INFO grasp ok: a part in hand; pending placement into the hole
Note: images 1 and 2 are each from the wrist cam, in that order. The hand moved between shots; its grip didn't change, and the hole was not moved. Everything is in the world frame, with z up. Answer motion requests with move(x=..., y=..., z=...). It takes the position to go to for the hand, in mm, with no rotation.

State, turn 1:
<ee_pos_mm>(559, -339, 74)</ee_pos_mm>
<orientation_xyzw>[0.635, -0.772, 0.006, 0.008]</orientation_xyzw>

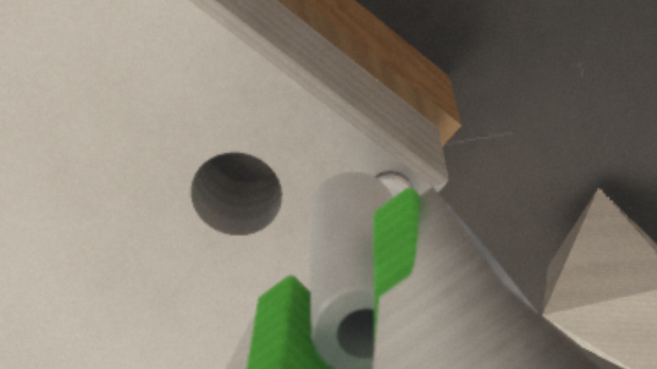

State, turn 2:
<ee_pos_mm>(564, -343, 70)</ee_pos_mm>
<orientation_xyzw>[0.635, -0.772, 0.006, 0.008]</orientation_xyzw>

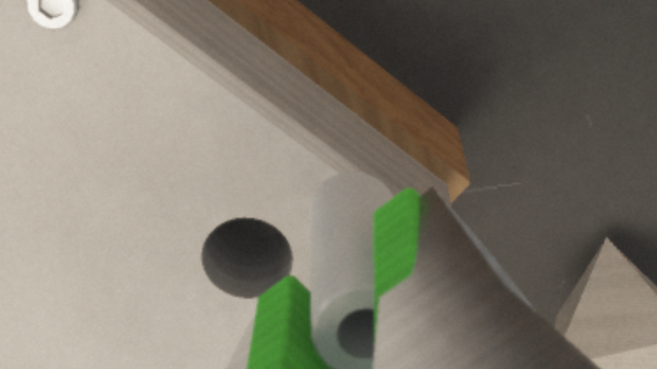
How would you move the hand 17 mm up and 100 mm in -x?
move(x=464, y=-343, z=87)
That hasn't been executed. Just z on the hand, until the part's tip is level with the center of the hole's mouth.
move(x=564, y=-343, z=59)
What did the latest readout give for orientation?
[0.635, -0.772, 0.006, 0.008]
